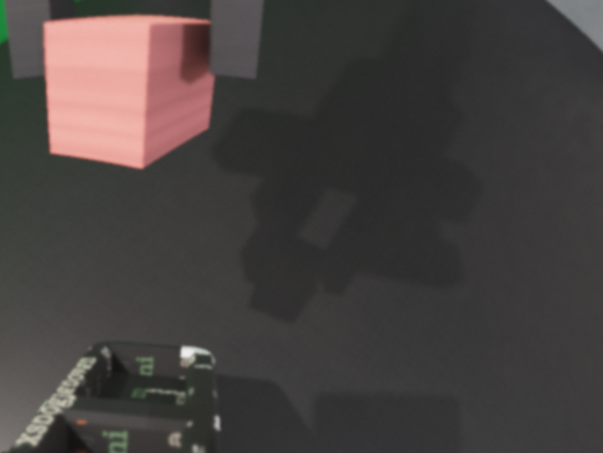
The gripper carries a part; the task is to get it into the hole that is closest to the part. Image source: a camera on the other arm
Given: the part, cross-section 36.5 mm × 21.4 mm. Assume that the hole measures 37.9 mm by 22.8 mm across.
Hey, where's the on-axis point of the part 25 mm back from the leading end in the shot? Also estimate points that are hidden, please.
(141, 33)

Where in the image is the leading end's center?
(136, 136)

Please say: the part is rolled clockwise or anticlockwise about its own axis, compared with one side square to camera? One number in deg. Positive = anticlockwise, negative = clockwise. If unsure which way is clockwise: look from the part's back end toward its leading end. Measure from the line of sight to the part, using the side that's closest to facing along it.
-27

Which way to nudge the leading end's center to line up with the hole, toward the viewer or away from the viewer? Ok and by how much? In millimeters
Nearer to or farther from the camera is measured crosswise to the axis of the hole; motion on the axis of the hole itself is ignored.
Toward, 0.4 mm

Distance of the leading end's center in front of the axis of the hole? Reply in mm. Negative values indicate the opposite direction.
-0.4

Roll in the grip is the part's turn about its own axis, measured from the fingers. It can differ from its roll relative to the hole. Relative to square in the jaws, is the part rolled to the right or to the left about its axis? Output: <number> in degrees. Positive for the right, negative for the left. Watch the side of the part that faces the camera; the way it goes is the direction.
-21

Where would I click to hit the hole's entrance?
(142, 369)

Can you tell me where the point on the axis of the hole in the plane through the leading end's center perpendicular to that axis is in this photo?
(155, 137)

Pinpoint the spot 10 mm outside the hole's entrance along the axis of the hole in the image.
(144, 331)

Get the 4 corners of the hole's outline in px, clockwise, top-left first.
(112, 345), (189, 351), (184, 402), (79, 393)

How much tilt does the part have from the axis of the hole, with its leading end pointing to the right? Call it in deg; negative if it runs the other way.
0

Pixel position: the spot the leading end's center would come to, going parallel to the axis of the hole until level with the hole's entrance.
(125, 367)

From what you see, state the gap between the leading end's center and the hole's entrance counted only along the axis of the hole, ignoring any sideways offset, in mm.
57.3 mm

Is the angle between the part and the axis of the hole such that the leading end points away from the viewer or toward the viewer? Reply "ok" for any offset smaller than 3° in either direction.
Away

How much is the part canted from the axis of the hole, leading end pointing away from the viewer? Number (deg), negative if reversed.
28

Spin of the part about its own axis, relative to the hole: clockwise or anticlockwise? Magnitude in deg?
Clockwise, 18°

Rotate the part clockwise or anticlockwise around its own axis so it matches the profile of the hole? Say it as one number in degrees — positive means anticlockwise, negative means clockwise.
18

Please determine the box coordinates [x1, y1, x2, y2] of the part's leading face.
[51, 114, 208, 168]
